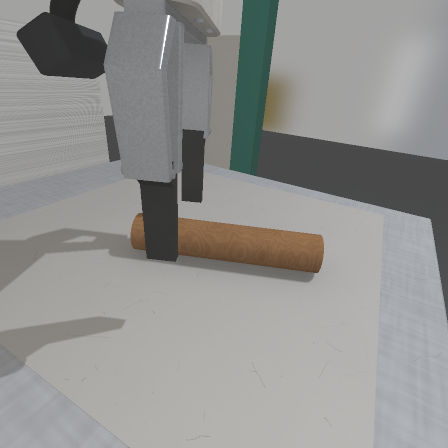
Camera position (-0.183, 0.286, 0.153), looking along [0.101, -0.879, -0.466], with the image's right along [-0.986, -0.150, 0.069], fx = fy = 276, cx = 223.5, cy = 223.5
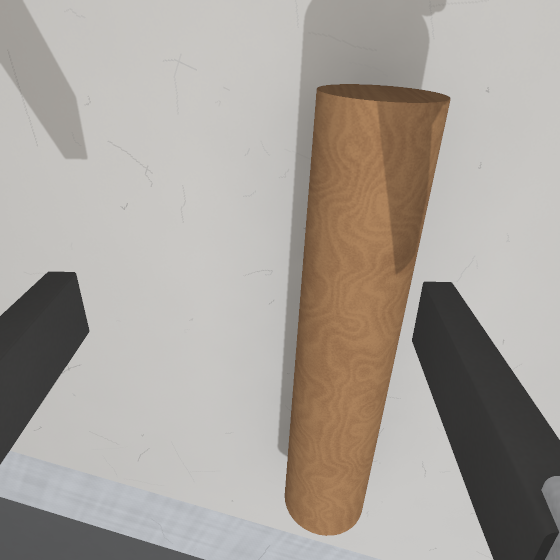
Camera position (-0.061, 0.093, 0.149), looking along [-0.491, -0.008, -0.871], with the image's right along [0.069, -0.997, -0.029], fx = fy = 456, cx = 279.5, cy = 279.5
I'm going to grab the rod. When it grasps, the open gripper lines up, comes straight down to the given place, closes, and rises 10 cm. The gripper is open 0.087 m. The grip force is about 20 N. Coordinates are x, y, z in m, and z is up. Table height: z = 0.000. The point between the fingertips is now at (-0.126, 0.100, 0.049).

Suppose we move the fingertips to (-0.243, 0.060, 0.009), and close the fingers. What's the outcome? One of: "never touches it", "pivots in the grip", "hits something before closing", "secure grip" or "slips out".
secure grip

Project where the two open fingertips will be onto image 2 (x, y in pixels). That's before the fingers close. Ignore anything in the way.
(238, 473) and (427, 480)

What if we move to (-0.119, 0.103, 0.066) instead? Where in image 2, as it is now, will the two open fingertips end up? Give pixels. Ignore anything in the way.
(33, 314) and (429, 325)

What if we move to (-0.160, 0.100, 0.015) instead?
(134, 330) and (375, 337)
